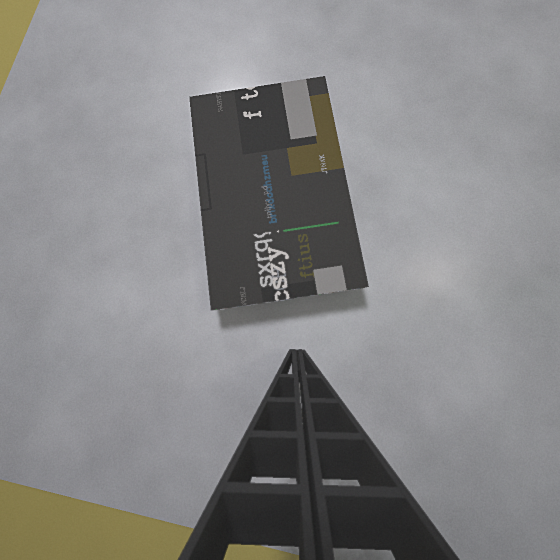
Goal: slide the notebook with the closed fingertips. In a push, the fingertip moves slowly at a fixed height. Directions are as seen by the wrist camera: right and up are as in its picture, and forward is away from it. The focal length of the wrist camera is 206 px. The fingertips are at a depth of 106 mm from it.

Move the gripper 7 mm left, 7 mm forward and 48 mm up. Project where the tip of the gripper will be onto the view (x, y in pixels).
(283, 262)

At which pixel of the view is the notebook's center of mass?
(272, 190)

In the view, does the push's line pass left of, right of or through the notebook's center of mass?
Through it

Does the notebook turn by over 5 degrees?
No.
